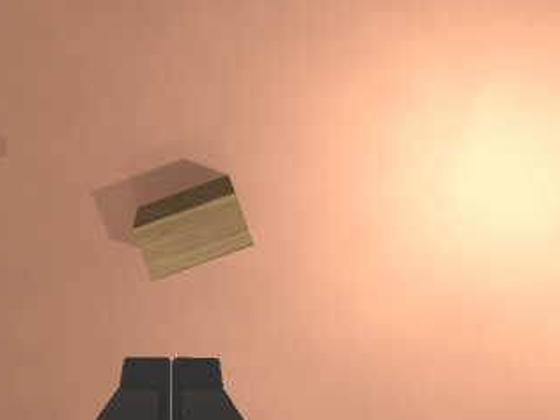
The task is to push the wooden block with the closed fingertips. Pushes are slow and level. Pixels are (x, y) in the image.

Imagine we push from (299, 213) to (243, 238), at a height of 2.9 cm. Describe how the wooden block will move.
It slides, and turns clockwise by about 15° (seen from above).
